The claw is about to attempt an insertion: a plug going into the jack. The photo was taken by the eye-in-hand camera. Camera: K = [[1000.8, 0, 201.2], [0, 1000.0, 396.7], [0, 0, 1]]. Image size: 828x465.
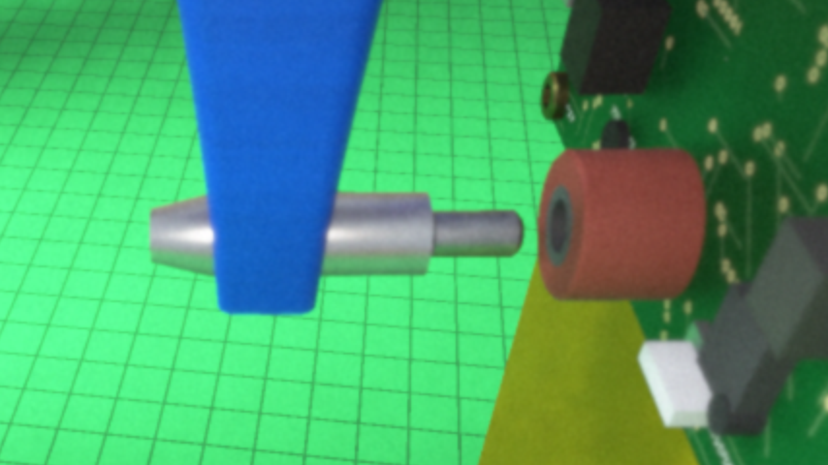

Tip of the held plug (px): (519, 233)
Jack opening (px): (558, 226)
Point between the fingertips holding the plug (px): (263, 251)
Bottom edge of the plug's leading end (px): (518, 250)
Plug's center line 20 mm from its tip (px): (346, 234)
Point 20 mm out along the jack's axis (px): (375, 227)
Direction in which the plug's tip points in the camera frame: [1.00, 0.00, -0.02]
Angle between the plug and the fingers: 90°
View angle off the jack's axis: 72°
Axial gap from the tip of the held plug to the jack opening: 2.4 mm
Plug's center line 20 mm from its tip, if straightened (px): (346, 234)
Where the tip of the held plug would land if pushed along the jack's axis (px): (540, 233)

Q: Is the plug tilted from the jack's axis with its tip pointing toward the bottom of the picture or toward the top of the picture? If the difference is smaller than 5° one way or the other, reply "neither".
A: neither

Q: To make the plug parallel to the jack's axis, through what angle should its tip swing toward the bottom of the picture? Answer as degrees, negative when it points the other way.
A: 0

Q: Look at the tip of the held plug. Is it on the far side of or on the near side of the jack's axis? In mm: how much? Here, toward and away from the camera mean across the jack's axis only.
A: 6.3 mm to the far side

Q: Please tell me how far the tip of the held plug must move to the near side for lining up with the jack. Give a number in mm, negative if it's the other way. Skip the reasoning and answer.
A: +6.3

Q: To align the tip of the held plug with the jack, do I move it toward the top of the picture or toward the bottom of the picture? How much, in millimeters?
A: 0.8 mm up
